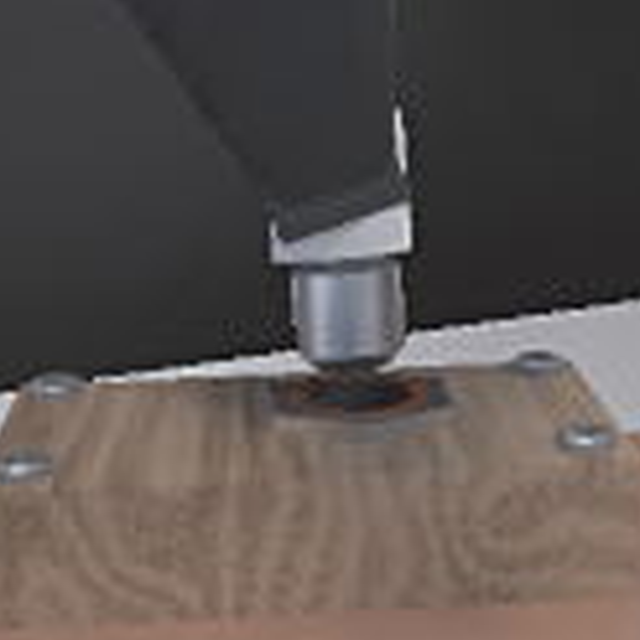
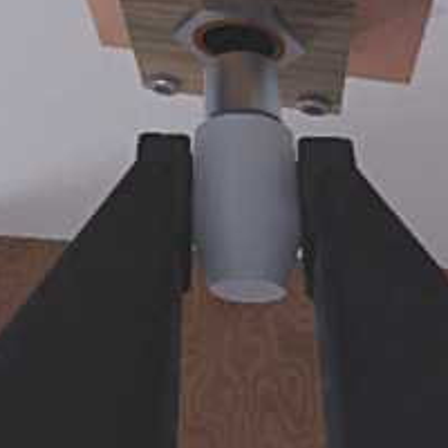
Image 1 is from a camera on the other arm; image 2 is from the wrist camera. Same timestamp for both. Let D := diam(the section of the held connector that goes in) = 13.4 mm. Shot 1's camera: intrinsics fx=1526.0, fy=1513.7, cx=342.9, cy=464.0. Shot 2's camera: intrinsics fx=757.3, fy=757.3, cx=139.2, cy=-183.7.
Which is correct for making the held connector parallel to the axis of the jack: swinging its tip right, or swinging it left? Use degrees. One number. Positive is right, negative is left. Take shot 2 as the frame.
7.2

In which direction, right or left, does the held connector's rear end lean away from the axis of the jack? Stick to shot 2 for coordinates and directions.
Right

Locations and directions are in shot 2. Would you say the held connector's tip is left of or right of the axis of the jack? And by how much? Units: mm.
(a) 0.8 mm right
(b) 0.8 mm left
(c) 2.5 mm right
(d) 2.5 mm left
a

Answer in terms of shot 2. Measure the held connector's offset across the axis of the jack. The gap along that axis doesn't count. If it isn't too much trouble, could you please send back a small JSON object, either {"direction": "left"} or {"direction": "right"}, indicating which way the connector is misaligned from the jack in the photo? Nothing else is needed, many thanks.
{"direction": "right"}

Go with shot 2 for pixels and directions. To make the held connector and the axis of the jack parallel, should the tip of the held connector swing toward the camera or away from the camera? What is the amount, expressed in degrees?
Toward, 3.8°
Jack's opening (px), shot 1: [359, 395]
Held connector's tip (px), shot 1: [353, 366]
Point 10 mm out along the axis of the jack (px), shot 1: [356, 317]
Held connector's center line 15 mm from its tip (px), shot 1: [342, 245]
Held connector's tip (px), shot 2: [241, 61]
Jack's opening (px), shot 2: [238, 44]
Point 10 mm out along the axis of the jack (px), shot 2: [232, 96]
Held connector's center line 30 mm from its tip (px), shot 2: [246, 241]
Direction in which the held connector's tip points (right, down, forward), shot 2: [0.07, -0.68, 0.73]
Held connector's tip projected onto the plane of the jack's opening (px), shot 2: [243, 43]
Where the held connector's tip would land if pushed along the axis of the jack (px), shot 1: [354, 393]
